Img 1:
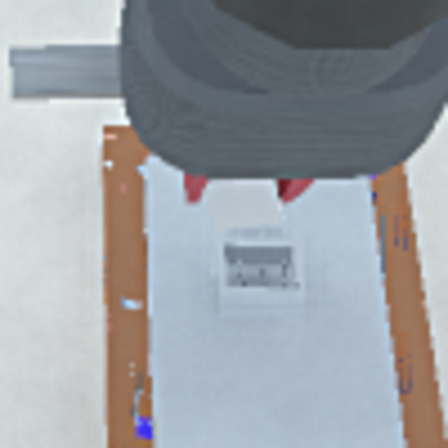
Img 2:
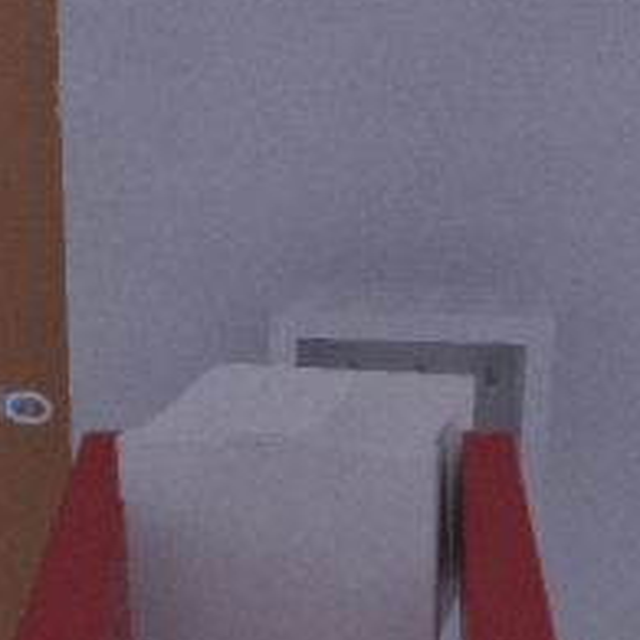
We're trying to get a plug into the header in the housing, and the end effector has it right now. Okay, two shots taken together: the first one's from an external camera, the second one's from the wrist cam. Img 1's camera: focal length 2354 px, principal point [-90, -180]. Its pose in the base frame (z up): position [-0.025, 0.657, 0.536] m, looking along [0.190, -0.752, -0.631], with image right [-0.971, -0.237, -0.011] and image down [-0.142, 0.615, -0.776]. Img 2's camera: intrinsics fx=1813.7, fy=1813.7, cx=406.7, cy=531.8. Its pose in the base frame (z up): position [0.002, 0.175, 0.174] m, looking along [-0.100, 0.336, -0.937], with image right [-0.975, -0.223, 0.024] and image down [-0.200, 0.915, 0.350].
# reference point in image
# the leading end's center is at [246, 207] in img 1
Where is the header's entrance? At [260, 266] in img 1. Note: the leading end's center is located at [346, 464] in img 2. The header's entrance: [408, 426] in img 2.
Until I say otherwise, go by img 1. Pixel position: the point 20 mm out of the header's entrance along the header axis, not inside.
[266, 218]
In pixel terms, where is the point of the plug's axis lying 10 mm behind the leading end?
[241, 183]
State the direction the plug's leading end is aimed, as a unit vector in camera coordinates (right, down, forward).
[0.23, 0.76, 0.61]
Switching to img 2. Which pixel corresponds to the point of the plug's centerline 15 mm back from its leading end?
[295, 533]
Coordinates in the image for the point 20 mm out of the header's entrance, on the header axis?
[415, 505]
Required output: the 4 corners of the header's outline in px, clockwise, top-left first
[296, 338], [527, 344], [517, 511], [294, 506]
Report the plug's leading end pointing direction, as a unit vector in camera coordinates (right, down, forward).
[0.19, -0.34, 0.92]
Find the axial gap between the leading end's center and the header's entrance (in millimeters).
20.5 mm
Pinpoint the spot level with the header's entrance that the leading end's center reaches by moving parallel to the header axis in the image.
[348, 387]
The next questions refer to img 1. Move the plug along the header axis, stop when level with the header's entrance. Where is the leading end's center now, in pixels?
[240, 256]
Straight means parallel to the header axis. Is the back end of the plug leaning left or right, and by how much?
Left, 12°
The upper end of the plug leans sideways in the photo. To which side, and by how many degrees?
Left, 12°
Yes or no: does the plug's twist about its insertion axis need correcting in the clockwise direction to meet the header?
Yes
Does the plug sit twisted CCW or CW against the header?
It sits twisted 2° CCW.
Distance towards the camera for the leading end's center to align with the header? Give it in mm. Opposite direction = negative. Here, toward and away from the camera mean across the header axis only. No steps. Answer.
2.4
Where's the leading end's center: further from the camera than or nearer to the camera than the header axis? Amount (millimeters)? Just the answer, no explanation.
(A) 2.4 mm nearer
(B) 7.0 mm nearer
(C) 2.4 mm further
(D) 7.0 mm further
C
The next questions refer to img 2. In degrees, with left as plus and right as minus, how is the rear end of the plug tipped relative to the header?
+13°
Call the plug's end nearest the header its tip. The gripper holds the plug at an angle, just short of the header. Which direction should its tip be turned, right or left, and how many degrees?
Left, 13 degrees
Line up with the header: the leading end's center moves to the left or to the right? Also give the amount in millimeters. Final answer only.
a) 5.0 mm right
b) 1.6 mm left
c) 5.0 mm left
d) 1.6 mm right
a
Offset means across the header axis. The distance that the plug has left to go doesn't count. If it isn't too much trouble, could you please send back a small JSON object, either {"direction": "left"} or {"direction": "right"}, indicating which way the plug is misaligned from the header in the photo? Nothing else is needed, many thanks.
{"direction": "left"}
